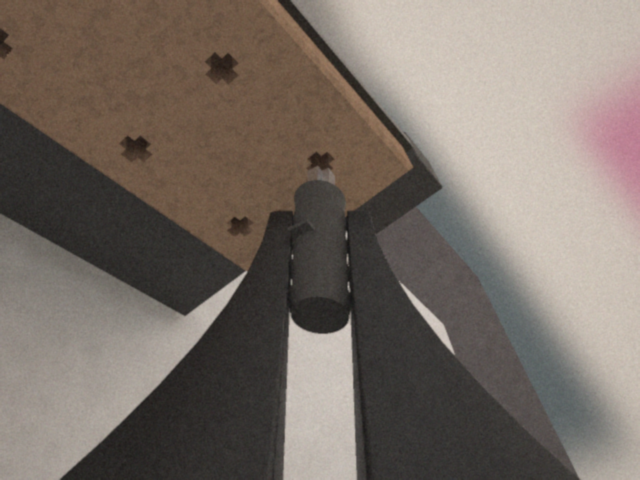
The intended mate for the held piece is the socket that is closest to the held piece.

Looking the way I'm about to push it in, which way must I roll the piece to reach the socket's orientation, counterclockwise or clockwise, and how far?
Counterclockwise, 7°.

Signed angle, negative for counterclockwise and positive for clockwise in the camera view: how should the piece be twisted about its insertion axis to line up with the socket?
-7°

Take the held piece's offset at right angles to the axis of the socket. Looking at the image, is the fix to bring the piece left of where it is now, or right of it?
The fix is to bring it right.

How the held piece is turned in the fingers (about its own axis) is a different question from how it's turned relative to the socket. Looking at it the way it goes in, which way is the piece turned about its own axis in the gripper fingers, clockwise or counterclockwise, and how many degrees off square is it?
32° counterclockwise

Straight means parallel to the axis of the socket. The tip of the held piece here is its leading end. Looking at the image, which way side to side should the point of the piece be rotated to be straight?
Left

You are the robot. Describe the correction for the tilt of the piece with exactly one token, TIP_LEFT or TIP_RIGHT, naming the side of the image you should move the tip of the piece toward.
TIP_LEFT

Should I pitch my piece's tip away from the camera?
Yes.
